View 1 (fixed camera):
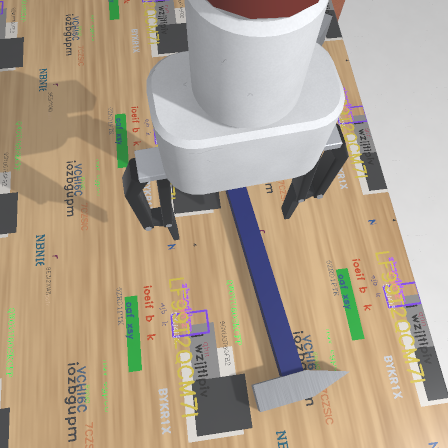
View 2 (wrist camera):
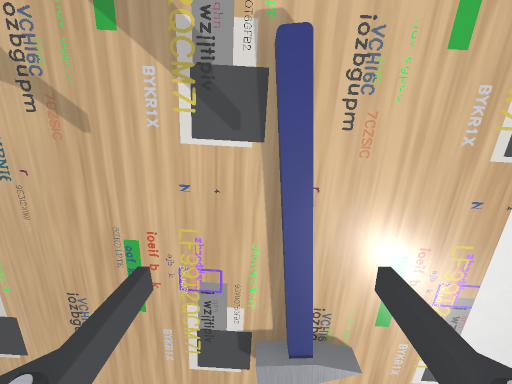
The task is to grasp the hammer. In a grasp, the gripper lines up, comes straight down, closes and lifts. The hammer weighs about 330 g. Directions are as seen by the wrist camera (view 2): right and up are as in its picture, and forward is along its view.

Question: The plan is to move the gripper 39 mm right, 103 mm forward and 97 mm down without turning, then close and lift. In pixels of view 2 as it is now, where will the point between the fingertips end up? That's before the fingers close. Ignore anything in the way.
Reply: [304, 345]

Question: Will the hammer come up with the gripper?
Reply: Yes
